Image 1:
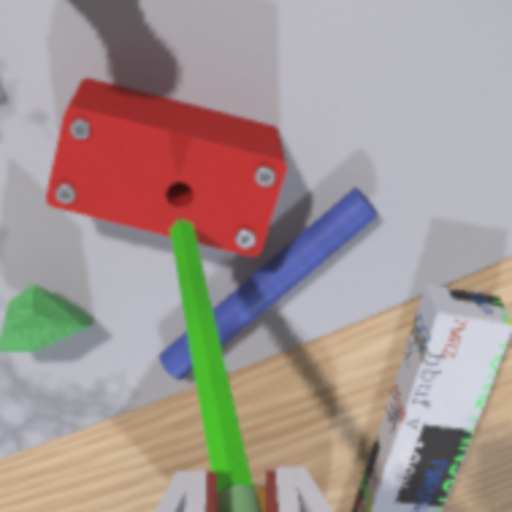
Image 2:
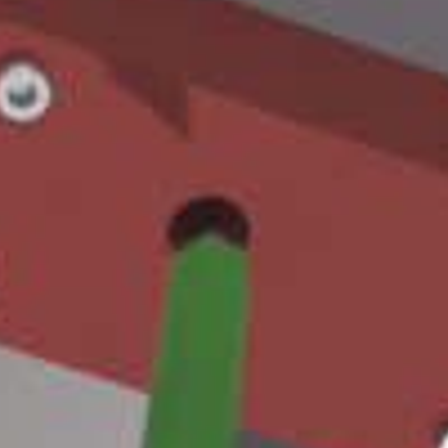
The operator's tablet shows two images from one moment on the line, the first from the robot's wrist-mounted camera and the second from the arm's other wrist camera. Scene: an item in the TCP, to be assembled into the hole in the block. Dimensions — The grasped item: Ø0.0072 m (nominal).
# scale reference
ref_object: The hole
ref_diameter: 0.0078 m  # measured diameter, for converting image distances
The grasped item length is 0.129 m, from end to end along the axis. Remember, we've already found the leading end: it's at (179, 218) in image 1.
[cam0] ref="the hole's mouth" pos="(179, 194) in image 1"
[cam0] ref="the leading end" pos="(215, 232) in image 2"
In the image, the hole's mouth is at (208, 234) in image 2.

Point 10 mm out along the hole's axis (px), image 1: (178, 208)
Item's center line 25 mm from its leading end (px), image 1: (187, 257)
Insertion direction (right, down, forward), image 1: [0.00, -0.38, 0.93]
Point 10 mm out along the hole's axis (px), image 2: (215, 279)
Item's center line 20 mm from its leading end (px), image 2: (203, 324)
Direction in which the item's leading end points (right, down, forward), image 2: [0.11, -0.36, 0.92]
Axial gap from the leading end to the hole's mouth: 8 mm
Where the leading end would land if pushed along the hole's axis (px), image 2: (209, 198)
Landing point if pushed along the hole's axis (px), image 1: (180, 206)
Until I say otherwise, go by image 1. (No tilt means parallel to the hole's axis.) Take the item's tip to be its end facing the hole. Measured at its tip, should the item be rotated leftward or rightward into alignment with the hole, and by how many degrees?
Rightward, 7°
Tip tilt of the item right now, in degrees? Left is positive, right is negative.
+7°
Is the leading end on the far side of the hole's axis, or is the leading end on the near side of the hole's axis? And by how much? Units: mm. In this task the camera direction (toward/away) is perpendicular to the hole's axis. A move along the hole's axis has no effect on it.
4 mm to the far side
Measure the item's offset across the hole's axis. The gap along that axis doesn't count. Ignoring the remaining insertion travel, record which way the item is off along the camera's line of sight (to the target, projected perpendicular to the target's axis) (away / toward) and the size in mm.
Away, 4 mm
